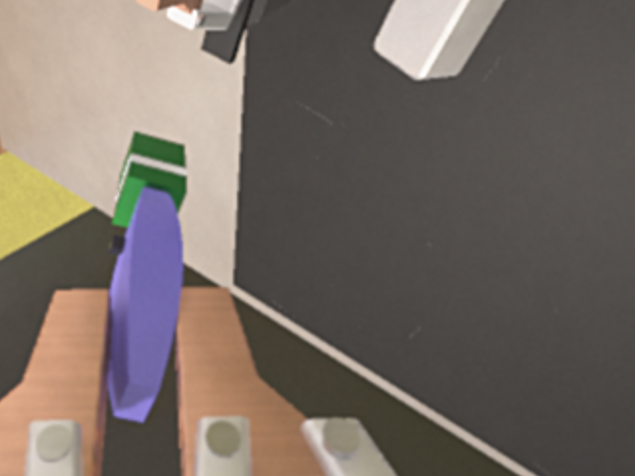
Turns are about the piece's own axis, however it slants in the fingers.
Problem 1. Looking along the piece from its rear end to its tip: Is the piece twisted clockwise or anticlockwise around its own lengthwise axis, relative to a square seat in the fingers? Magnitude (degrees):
18° clockwise
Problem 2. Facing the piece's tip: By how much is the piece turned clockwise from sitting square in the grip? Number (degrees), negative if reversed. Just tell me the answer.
-18
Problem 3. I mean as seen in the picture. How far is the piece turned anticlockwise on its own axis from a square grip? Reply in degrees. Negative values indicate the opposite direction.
-18
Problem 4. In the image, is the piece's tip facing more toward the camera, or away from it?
Away
